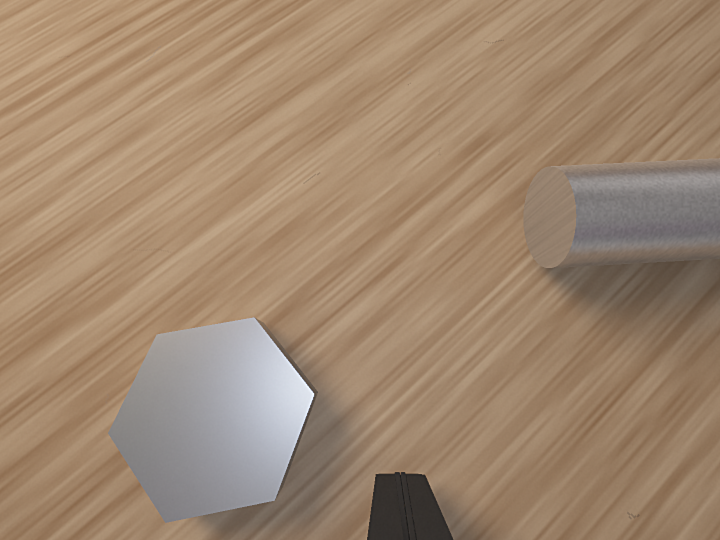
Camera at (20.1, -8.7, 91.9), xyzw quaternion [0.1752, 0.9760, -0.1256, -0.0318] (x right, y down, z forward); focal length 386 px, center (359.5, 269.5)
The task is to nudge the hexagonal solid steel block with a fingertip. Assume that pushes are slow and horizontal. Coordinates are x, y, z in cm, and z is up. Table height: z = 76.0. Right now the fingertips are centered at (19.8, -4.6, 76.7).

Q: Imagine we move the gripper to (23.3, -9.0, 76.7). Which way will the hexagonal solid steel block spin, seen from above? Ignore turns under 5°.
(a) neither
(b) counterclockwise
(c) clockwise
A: b

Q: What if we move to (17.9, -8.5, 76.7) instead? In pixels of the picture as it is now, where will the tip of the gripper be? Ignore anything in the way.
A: (409, 356)
